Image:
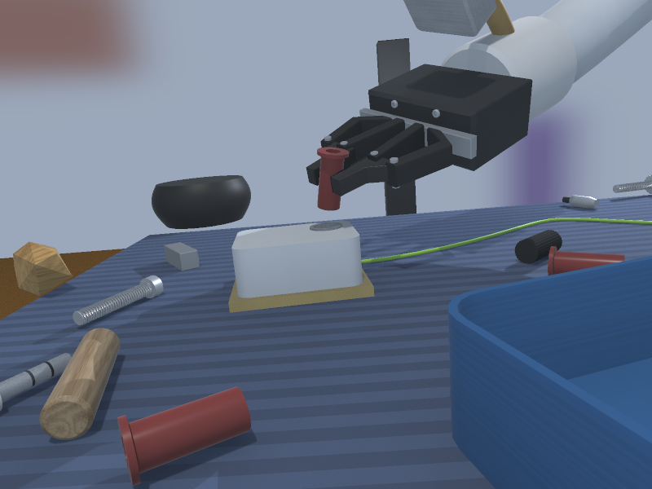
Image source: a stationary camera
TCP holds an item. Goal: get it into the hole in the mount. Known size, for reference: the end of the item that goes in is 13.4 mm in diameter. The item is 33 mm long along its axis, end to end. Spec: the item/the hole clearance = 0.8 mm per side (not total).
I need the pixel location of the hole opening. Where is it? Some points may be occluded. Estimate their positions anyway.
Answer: (325, 225)

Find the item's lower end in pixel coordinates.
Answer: (328, 206)

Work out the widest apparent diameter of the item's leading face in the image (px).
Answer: 23 px

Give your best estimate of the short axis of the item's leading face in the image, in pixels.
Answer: 8 px

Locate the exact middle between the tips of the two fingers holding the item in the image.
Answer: (323, 181)

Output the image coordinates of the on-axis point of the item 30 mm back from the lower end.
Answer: (332, 156)

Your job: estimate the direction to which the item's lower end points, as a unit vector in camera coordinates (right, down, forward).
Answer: [-0.07, 0.91, 0.42]

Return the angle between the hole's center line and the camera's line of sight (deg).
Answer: 79 degrees

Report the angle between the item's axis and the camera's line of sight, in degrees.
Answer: 70 degrees

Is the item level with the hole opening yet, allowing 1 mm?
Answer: no

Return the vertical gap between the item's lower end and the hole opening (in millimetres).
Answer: 10.9 mm

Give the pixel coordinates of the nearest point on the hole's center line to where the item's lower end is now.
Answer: (324, 207)

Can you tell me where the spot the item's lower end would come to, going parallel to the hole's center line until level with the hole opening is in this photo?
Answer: (330, 224)

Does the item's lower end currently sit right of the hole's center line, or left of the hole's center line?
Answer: right

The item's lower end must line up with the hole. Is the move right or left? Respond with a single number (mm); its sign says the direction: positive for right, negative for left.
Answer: -2.5

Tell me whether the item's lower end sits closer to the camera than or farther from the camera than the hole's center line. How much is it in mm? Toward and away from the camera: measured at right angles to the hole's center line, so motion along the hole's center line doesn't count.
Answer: Hard to tell from this view: somewhere between 8.0 mm closer and 6.0 mm farther. A closer look or another angle would help.

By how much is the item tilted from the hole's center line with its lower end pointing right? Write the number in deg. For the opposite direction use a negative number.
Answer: -9

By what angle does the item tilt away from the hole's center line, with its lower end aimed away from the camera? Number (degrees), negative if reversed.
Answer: 12

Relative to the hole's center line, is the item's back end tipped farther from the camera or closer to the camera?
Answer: closer
